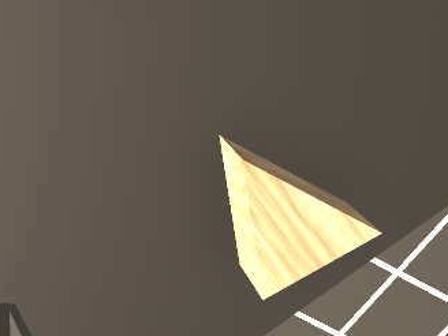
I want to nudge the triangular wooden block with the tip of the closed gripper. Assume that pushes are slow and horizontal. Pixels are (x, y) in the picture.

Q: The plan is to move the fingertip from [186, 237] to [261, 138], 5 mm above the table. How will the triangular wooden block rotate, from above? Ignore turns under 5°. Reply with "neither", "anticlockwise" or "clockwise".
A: clockwise
